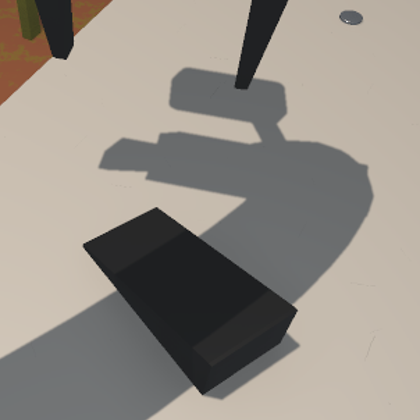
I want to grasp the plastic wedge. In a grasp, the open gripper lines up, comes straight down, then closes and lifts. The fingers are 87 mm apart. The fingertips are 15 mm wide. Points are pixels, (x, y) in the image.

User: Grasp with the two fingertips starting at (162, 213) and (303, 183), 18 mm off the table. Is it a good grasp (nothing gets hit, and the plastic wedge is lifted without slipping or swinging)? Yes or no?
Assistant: No
